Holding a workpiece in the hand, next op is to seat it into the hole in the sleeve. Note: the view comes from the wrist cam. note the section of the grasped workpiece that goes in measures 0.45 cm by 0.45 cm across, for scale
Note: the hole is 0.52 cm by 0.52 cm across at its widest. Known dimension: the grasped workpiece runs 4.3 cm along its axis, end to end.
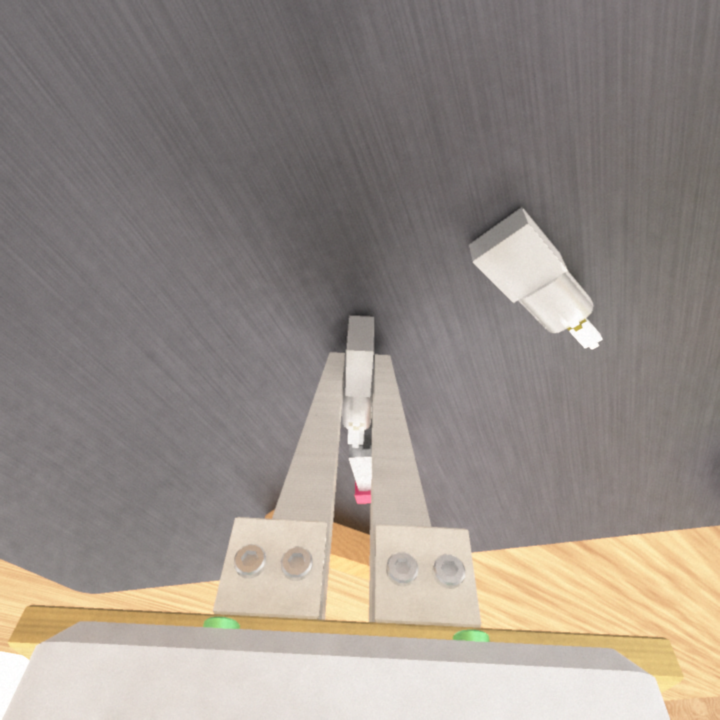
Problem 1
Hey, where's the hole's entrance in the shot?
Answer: [366, 442]
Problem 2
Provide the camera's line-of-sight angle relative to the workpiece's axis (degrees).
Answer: 37
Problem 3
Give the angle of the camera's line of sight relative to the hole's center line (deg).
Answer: 34
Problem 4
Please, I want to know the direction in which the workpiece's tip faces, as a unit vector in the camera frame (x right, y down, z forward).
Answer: [-0.03, 0.74, 0.67]
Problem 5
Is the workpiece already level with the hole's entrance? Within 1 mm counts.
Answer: yes
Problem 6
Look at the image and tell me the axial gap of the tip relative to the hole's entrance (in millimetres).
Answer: 0.6
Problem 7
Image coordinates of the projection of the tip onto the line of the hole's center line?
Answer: [366, 440]
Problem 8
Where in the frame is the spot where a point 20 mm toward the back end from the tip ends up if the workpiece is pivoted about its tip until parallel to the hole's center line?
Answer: [343, 401]
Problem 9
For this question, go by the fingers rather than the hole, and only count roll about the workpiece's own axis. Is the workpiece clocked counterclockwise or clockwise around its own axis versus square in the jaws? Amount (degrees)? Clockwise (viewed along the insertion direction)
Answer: 0°
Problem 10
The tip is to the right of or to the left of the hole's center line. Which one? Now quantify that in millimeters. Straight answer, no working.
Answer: 3.2 mm left
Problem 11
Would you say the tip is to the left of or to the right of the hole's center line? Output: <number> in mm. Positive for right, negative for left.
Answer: -3.2
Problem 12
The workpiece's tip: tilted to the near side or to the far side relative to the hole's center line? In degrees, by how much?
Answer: 1° to the near side
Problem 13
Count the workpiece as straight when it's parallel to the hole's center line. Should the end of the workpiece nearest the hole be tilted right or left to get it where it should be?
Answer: right
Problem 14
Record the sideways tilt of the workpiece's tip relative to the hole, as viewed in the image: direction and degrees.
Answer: Left, 11°
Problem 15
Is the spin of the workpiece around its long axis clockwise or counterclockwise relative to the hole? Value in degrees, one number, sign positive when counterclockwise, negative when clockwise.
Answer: 0
